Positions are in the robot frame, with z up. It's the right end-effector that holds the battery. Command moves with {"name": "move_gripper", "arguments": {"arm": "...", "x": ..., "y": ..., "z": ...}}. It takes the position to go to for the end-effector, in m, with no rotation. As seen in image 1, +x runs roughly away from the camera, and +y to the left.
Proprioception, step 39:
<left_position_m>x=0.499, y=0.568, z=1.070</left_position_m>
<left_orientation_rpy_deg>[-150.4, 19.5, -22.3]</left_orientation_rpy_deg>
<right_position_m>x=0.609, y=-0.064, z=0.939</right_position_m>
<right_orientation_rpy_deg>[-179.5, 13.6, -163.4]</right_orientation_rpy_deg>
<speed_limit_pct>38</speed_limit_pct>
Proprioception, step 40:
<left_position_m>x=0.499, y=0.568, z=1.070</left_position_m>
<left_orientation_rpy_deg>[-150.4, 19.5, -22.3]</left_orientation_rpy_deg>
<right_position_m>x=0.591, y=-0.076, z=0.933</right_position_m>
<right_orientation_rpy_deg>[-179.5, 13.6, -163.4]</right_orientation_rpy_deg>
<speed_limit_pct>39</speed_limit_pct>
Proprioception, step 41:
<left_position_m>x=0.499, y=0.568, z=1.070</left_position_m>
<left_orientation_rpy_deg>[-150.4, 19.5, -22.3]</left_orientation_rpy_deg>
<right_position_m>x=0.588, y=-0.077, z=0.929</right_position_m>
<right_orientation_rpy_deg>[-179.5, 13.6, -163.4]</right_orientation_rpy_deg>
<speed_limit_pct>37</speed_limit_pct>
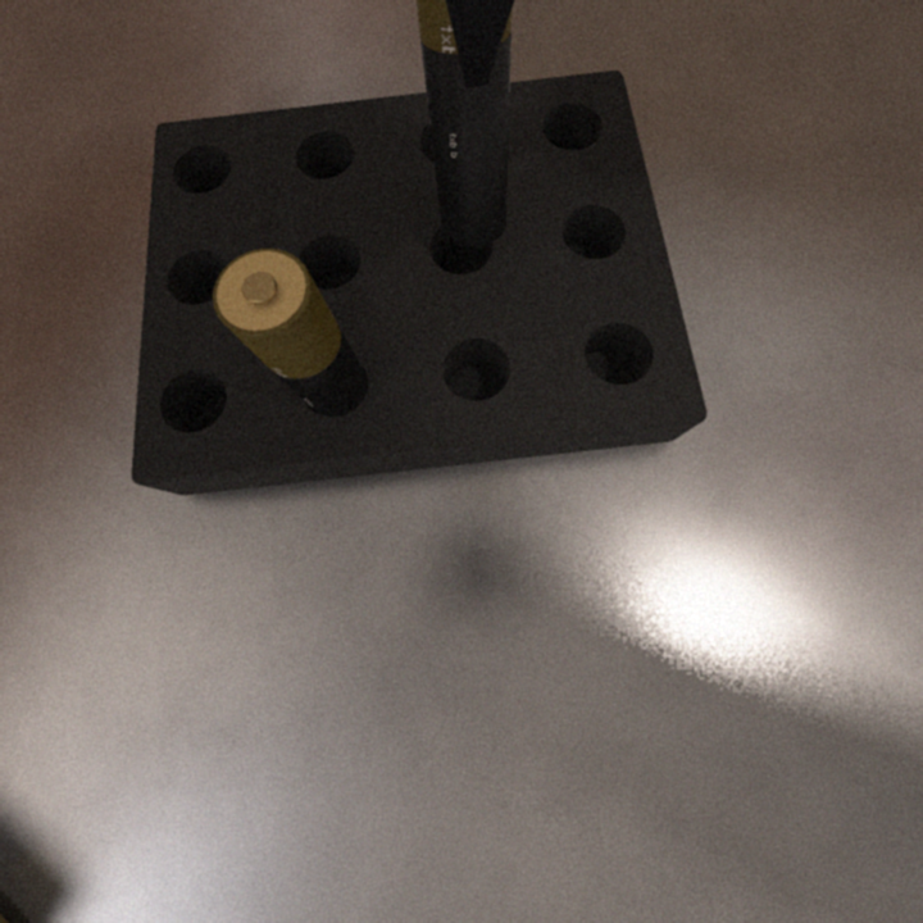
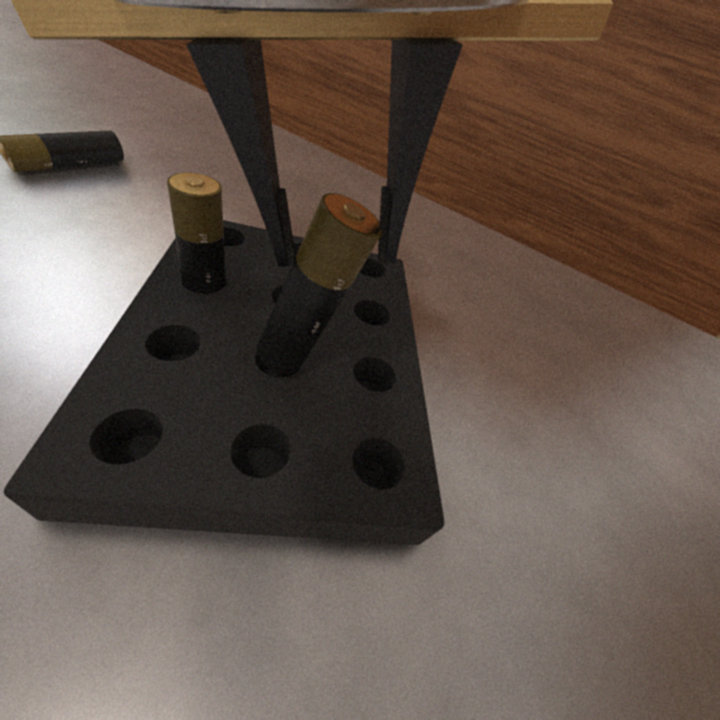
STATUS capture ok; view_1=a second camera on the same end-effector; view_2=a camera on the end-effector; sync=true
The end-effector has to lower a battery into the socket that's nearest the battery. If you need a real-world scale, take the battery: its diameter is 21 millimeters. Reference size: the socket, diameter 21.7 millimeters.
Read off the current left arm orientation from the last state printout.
[-150.4, 19.5, -22.3]

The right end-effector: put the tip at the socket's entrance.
{"name": "move_gripper", "arguments": {"arm": "right", "x": 0.587, "y": -0.073, "z": 0.921}}
